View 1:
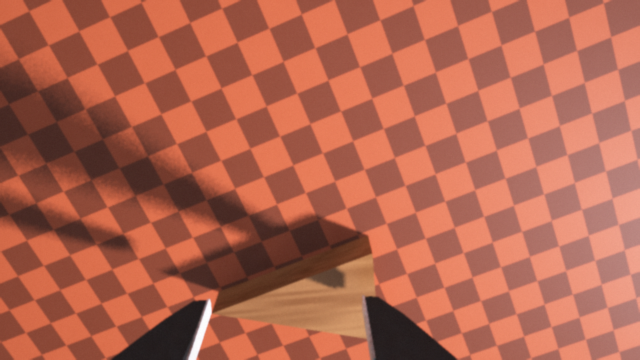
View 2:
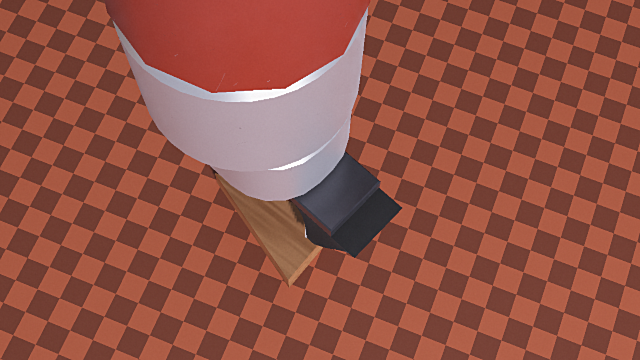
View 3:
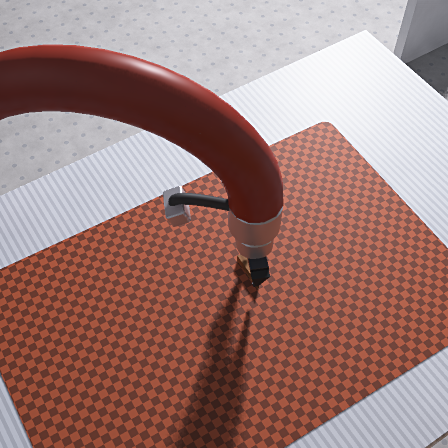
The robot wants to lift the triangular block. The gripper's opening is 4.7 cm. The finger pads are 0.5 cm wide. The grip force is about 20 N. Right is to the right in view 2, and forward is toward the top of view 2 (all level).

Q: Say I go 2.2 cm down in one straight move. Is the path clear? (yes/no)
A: no
